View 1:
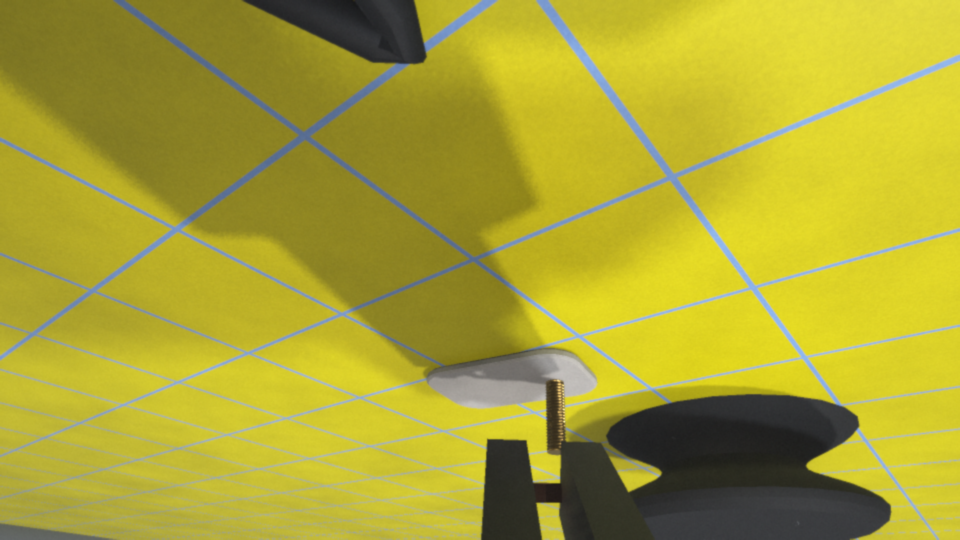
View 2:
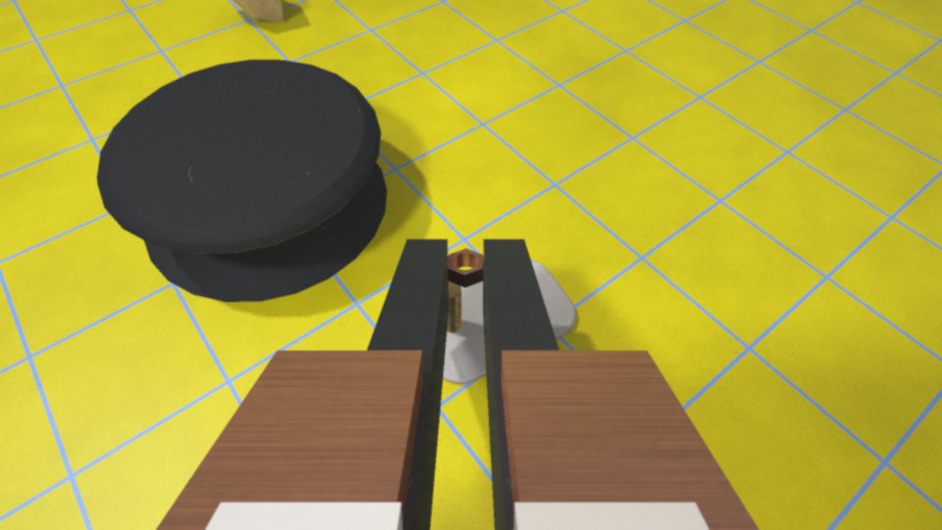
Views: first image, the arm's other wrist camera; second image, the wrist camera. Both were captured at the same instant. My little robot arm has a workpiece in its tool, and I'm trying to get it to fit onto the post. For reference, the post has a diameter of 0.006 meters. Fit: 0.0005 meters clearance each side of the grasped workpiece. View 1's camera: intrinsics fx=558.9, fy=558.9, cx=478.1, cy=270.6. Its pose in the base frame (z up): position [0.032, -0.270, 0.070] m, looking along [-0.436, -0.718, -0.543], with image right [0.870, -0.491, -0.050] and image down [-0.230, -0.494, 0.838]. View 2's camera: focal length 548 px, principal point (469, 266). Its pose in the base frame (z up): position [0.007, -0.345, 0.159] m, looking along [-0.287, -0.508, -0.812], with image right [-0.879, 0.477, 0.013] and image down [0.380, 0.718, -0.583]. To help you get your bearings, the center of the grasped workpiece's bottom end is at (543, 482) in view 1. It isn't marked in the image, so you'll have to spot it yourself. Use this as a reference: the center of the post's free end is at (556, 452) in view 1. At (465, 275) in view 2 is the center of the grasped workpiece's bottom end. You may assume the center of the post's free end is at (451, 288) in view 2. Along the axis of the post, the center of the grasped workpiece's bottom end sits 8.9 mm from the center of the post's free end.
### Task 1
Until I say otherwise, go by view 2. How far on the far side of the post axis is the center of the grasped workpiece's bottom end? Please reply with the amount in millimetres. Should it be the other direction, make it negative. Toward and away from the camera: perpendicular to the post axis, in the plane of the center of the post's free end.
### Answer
-1
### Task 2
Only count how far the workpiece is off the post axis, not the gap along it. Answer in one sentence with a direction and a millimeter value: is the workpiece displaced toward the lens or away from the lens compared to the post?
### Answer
It is displaced 1 mm toward the lens.
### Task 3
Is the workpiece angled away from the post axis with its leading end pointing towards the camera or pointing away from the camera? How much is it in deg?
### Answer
towards, 13°
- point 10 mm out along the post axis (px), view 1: (557, 488)
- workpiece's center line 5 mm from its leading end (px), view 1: (543, 501)
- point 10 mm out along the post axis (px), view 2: (450, 269)
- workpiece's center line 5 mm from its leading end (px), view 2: (465, 261)
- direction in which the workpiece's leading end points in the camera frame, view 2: [0.02, 0.75, 0.66]
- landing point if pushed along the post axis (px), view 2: (465, 292)
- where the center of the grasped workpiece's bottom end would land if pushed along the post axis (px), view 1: (542, 450)
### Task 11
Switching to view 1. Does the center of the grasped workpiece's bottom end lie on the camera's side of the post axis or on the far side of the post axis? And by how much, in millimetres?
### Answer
camera's side, 2 mm
